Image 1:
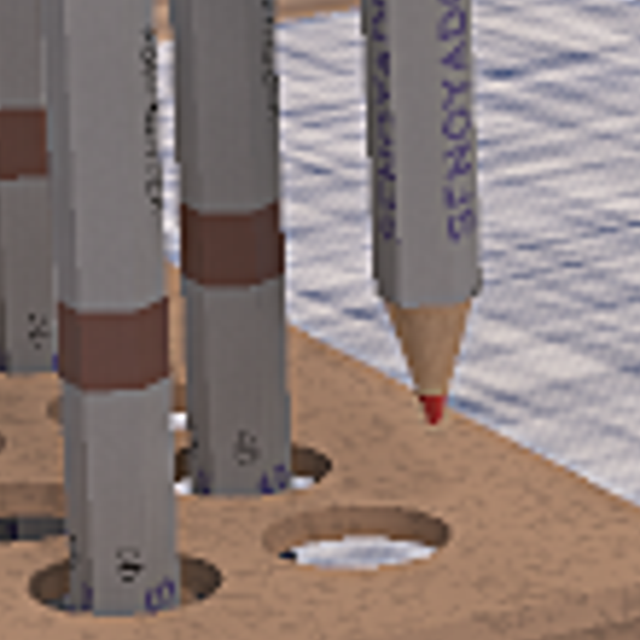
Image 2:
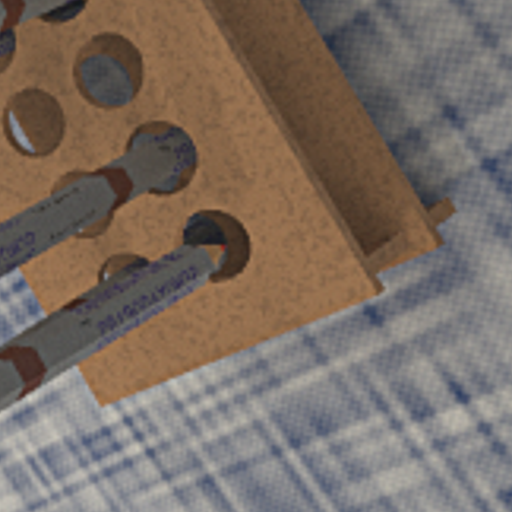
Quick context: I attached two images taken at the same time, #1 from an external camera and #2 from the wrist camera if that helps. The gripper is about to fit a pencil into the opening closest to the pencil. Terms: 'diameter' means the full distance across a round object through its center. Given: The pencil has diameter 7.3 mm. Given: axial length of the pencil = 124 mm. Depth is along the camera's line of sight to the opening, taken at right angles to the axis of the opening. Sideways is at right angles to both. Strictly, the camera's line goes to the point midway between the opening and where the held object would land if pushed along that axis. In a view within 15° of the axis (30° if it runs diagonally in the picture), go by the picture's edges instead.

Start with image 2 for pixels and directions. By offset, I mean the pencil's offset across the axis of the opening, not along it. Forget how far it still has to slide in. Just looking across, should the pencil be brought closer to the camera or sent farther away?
farther away
